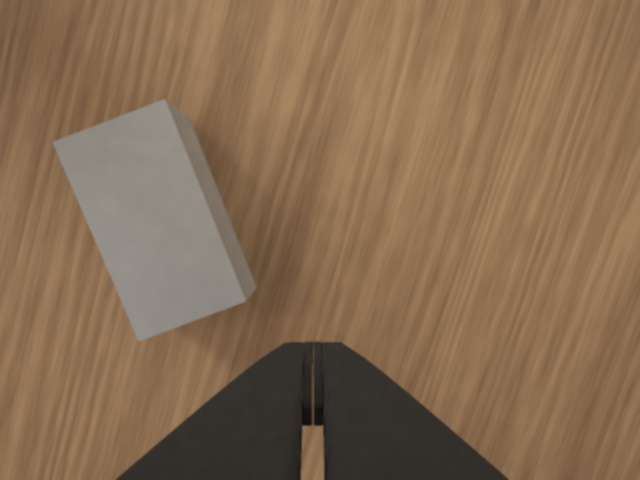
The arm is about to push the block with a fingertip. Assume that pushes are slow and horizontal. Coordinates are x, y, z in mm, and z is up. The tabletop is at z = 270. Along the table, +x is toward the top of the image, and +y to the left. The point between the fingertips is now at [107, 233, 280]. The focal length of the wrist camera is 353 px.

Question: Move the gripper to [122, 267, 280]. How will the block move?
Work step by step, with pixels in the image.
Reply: The push goes from [313, 349] to [190, 295].
In the image, it goes mostly left.
The center of mass is at [165, 222].
The push's line passes below the center of mass.
Pushing left, below the center of mass, turns it clockwise.
Answer: It slides, and turns clockwise by about 20° (seen from above).

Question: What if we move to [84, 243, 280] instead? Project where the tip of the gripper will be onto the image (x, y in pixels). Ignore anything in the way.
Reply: [277, 427]

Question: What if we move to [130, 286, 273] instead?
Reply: [131, 263]

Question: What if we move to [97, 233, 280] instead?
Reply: [313, 384]
